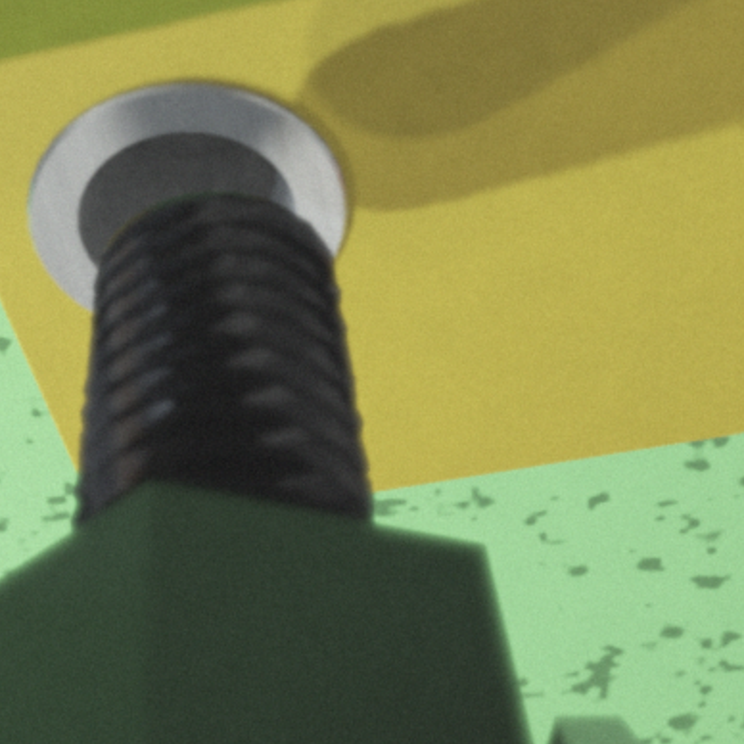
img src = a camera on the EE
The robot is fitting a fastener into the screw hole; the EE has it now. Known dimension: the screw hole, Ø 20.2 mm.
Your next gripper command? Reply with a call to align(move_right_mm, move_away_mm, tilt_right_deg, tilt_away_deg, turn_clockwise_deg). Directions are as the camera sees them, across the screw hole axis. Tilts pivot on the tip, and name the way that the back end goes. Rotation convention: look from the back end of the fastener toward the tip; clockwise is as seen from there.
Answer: align(-2.3, 4.3, 0, 0, 0)
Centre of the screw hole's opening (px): (187, 223)
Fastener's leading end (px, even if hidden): (215, 282)
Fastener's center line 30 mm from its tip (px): (226, 604)
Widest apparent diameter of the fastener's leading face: 223 px
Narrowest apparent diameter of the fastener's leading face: 168 px
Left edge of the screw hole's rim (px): (77, 225)
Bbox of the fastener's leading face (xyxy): [104, 193, 326, 361]
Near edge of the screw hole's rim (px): (184, 131)
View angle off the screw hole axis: 38.2°
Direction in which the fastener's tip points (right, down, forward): [0.00, -0.59, 0.81]
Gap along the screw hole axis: 13.2 mm
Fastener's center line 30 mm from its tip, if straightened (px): (226, 604)
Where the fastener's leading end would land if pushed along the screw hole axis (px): (211, 185)
